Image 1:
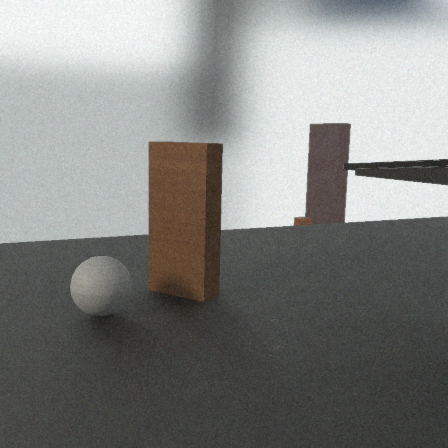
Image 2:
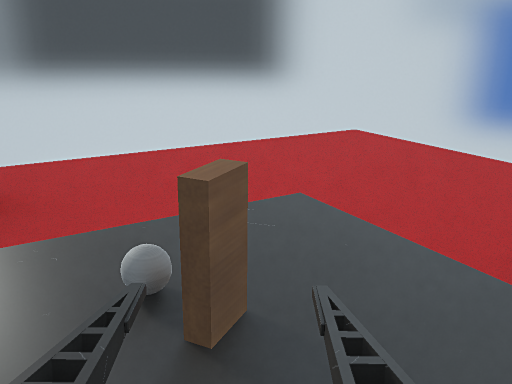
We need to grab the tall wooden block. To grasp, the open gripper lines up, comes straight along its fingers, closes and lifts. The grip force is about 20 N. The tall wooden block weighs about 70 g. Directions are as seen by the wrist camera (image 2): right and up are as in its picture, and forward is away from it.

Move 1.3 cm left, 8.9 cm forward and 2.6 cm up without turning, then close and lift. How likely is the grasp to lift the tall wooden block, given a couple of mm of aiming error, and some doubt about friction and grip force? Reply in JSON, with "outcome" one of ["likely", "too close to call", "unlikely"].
{"outcome": "unlikely"}

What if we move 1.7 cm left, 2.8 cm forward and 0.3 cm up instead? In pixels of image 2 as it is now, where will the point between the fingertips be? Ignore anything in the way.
[195, 268]

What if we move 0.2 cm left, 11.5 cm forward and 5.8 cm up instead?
[236, 158]

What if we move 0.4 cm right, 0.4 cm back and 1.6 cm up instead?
[240, 248]

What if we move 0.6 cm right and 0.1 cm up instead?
[244, 285]

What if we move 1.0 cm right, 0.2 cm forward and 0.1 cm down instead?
[256, 290]

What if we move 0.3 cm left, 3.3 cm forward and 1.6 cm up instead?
[226, 238]

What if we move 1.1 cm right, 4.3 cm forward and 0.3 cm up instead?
[257, 264]
